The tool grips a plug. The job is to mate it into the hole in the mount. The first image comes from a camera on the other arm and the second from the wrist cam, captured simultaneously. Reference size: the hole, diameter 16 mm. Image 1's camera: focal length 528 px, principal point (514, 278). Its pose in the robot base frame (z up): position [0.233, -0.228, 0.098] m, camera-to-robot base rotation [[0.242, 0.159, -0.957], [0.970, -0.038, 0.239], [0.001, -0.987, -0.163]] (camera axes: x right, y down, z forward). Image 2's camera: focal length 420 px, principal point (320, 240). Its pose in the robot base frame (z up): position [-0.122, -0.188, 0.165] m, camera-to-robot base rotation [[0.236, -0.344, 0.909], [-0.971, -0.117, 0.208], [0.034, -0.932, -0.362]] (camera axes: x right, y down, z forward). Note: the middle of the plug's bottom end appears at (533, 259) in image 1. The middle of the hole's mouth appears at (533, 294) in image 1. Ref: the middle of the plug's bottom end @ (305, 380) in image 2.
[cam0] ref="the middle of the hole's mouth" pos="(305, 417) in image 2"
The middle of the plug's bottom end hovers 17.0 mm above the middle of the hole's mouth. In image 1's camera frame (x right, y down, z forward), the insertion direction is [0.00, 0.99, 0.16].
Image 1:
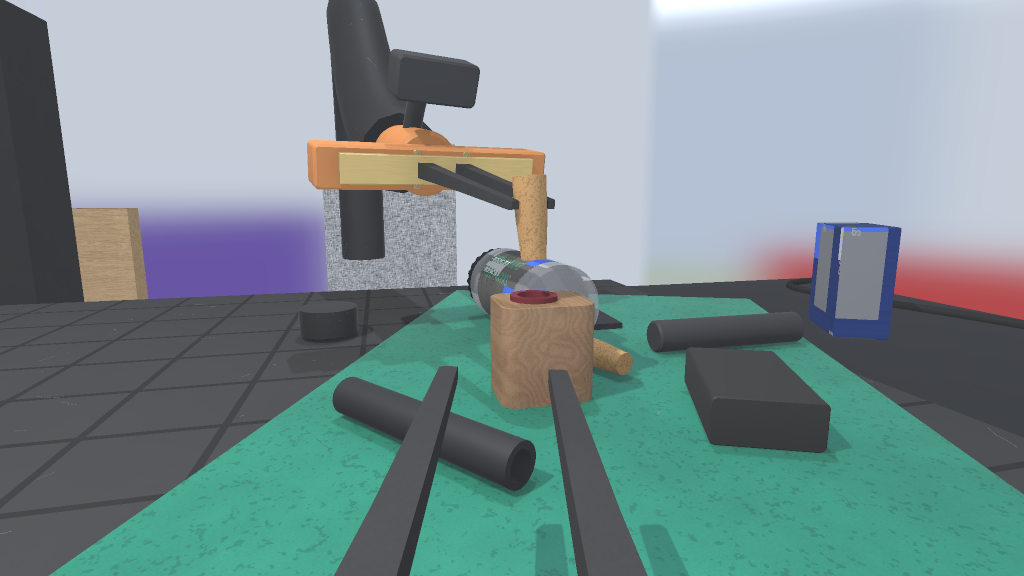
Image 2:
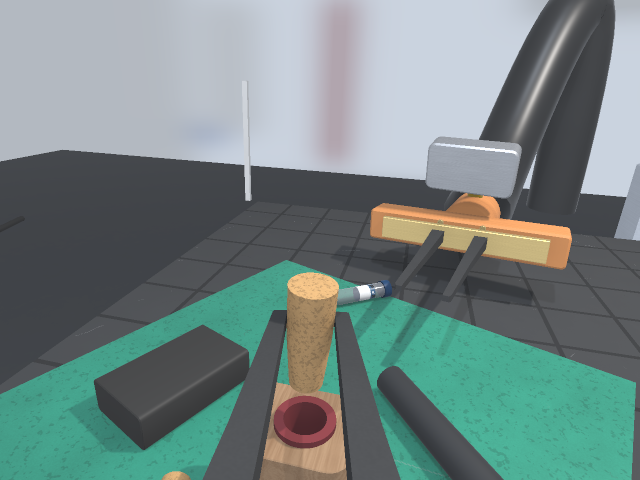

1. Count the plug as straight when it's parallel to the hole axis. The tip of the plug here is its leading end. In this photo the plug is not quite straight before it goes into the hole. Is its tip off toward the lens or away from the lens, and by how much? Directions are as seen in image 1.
Toward the lens, 2.0°
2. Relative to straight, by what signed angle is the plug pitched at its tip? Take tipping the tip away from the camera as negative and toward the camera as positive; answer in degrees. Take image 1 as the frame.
+2.0°
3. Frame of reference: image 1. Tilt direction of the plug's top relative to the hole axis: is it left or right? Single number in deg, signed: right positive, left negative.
-3.7
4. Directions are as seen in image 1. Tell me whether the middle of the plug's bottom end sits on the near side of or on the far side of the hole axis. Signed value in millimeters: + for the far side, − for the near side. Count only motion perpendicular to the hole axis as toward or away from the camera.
0.3
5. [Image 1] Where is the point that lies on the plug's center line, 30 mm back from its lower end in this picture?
(530, 195)
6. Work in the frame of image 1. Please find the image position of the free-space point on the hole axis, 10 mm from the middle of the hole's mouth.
(533, 273)
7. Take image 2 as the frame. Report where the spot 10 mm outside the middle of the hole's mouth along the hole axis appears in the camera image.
(305, 396)
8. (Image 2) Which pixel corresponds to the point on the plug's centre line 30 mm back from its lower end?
(311, 309)
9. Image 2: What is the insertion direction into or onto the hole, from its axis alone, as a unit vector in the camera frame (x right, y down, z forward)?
[-0.03, 0.93, 0.36]
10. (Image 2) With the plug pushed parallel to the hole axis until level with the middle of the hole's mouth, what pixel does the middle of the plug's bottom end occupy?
(304, 418)
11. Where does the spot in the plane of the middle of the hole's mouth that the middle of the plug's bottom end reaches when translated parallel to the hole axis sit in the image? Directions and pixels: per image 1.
(533, 294)
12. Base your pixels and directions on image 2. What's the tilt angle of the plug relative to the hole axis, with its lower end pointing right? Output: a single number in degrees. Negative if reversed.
-2.2
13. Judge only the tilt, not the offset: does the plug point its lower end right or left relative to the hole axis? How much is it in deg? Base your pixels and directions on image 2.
Left, 2.2°
